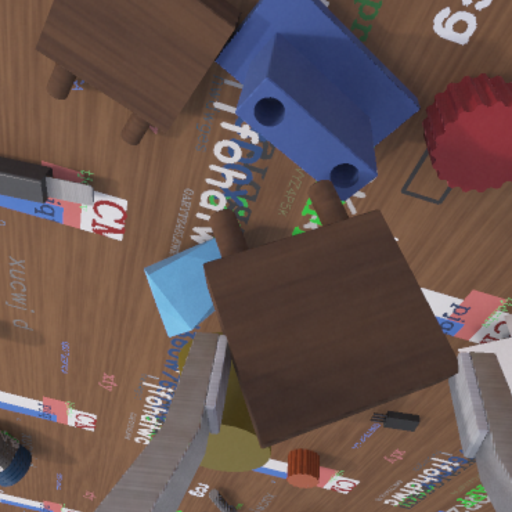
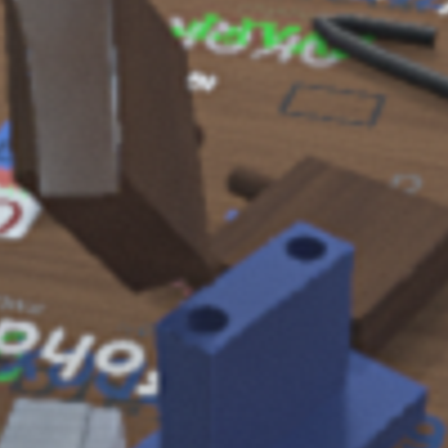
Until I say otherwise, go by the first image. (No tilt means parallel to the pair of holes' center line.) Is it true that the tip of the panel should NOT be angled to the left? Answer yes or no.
yes

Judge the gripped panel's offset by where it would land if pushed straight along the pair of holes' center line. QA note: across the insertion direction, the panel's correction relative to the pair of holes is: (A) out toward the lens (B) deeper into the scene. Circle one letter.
A

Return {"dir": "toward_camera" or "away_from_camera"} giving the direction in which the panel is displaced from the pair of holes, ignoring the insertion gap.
{"dir": "away_from_camera"}

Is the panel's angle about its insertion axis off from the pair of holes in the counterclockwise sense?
Yes.

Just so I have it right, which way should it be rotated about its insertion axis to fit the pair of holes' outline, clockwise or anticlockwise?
Clockwise

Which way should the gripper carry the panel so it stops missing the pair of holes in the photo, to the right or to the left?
It should carry it to the right.

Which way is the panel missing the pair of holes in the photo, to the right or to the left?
It's missing it to the left.

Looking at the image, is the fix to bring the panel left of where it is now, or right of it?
The fix is to bring it right.

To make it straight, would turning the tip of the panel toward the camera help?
No

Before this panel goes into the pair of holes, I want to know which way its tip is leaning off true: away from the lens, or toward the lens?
Toward the lens

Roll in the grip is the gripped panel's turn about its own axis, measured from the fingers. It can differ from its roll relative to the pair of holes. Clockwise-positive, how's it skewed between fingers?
+6°
